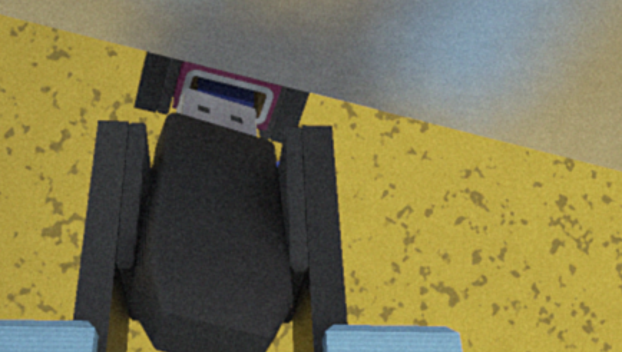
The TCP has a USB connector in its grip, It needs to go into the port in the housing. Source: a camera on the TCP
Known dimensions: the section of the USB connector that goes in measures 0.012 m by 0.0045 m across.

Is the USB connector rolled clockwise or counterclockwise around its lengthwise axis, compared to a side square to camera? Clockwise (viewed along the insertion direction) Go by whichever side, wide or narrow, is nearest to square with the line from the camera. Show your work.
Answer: Across its tip, its midline runs from [180, 98] to [251, 120]
Square to the camera, that would run from [178, 108] to [253, 110]
So it's rolled about 18° clockwise
Answer: clockwise
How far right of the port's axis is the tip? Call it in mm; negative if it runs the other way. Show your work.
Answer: Tip at [216, 109], port at [226, 97]
Gap along the axis ≈ 2.9 mm
Pushed straight in, it lands at [216, 100]
Its miss has a component of 10.1 px left
Scale that way ≈ 6.1 px/mm
Offset = 10.1 / 6.1 = 1.7 mm
Answer: -1.7
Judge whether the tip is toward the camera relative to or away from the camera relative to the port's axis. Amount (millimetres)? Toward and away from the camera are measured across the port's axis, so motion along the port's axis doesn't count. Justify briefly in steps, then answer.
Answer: Tip at [216, 109], port at [226, 97]
Gap along the axis ≈ 2.9 mm
Pushed straight in, it lands at [216, 100]
Its miss has a component of 3.1 px away from the camera
Scale that way ≈ 5.31 px/mm
Offset = 3.1 / 5.31 = 0.6 mm
Answer: away, 0.6 mm
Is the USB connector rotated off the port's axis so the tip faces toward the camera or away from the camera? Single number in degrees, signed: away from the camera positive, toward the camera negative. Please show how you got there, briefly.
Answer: If it were straight, the USB connector would be seen about 30° from end-on
It's seen about 28° from end-on
Its rear end leans 30 - 28 = 2° toward the camera, so its tip points away from the camera
Answer: 2
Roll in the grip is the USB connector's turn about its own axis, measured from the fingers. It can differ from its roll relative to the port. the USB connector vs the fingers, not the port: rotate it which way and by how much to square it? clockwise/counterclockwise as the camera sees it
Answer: counterclockwise, 18°
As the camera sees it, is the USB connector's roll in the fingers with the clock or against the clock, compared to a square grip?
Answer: with the clock
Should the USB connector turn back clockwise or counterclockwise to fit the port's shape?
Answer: counterclockwise
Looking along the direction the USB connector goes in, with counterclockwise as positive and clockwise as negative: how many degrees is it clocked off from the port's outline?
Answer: -3°
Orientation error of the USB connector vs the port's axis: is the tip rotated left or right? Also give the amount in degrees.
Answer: 0°
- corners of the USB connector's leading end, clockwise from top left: [184, 86], [255, 108], [246, 131], [176, 110]
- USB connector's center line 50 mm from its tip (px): [210, 336]
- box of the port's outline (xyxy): [185, 74, 267, 119]
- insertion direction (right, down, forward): [-0.01, -0.52, 0.86]
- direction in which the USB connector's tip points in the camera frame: [-0.02, -0.48, 0.88]
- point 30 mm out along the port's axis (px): [225, 210]
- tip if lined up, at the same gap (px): [226, 106]
